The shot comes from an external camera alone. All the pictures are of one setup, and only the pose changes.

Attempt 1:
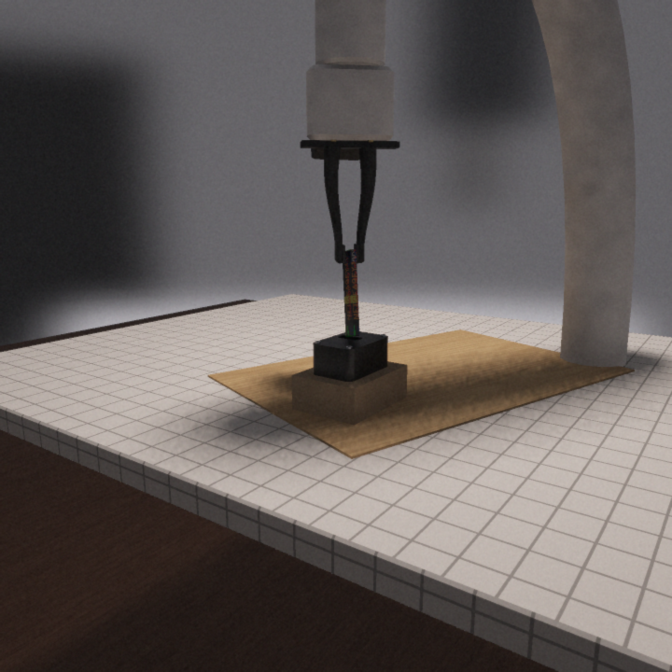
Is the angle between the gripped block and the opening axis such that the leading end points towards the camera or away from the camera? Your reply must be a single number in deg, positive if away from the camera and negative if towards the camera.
-13
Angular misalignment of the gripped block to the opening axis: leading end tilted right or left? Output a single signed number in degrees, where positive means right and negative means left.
3

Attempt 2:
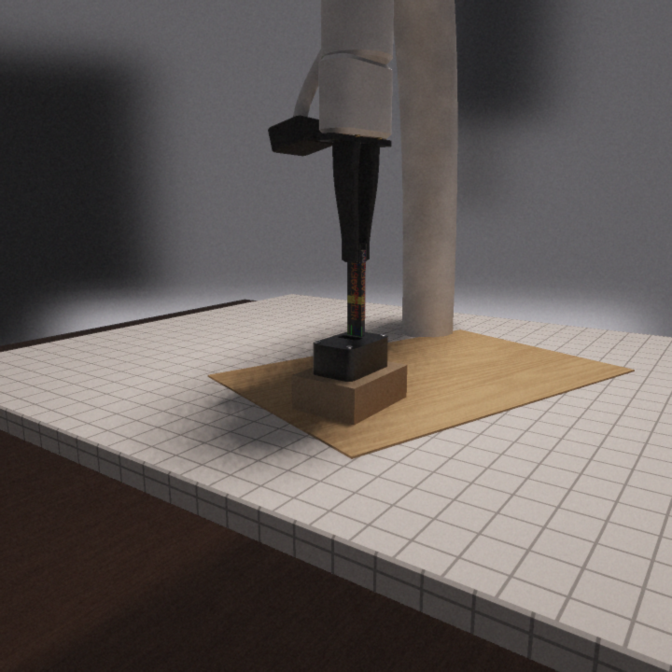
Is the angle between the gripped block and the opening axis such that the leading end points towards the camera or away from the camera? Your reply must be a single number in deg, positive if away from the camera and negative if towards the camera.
0
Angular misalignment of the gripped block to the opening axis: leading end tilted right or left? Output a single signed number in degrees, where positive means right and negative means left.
0
